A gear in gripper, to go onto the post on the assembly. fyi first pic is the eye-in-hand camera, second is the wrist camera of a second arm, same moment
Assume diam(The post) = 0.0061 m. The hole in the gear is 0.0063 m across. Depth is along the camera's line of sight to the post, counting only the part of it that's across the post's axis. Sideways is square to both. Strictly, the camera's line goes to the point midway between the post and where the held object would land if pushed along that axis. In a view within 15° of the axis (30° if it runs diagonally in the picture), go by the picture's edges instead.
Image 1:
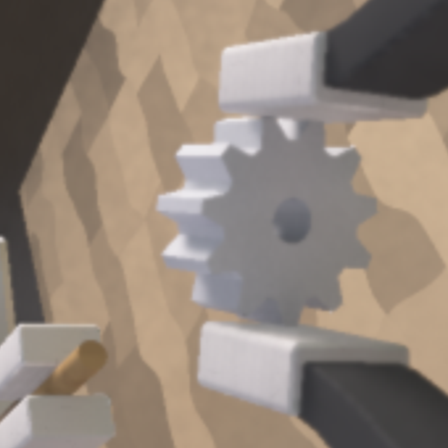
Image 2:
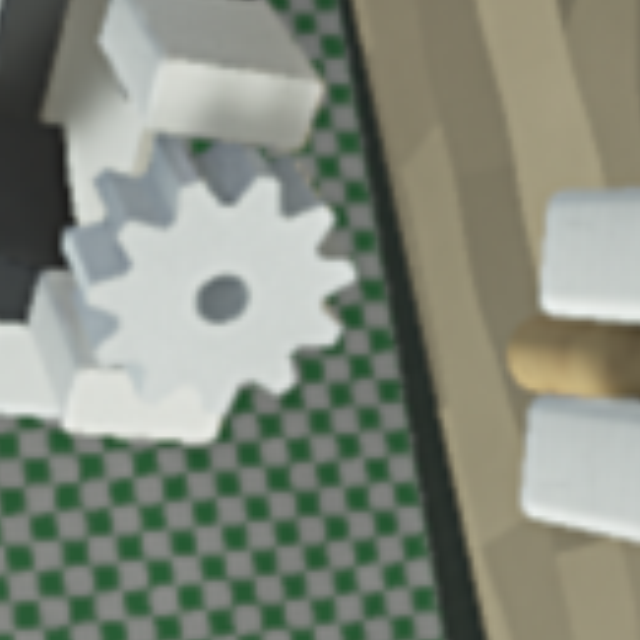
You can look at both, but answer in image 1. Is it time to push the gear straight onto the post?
Not yet. Swing the gear's tail end 24° toward the top of the picture and 18° to the far side, pivoting on its leading end. Move the gear 0.9 mm toward the top of the picture and 3.1 mm to the far side. Then push it straight on.
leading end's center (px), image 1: [244, 217]
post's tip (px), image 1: [92, 354]
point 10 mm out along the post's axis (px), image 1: [113, 334]
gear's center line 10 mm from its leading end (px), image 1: [283, 220]
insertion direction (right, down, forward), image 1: [-0.38, 0.48, 0.79]
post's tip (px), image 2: [540, 352]
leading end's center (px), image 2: [222, 299]
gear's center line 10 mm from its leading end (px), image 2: [198, 253]
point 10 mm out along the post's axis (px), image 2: [479, 347]
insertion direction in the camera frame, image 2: [0.44, 0.04, -0.90]
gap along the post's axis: 62.4 mm
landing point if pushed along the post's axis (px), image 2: [524, 318]
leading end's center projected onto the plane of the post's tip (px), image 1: [86, 367]

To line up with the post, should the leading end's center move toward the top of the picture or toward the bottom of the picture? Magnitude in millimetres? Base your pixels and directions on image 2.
down, 2.7 mm
